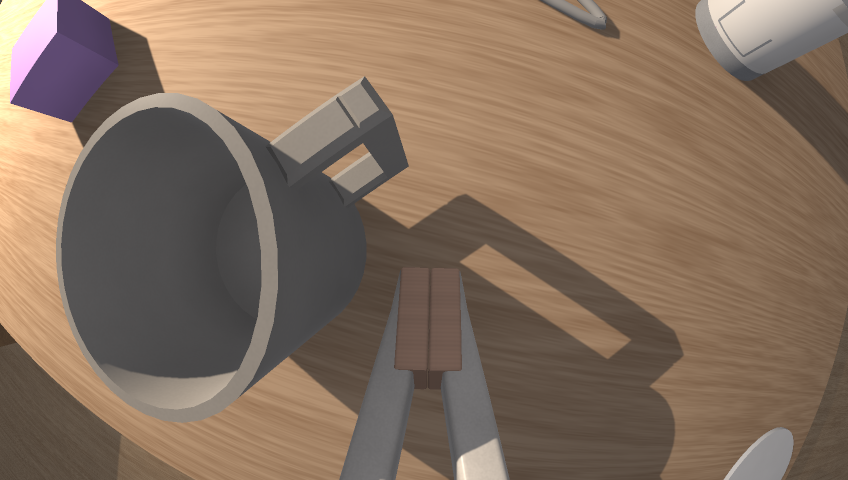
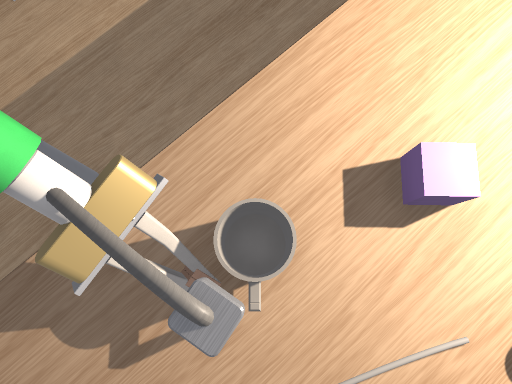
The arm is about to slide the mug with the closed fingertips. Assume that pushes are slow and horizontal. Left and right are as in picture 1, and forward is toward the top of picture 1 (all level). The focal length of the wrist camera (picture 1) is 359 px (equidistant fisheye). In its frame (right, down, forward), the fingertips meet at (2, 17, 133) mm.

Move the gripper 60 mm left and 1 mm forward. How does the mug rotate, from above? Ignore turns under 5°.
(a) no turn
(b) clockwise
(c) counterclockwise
b

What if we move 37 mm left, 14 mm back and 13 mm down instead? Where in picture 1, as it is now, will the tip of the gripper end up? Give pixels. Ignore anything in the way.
(342, 311)

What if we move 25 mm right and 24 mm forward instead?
(496, 220)

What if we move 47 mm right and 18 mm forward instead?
(552, 236)

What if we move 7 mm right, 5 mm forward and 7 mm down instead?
(447, 270)

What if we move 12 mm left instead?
(398, 284)
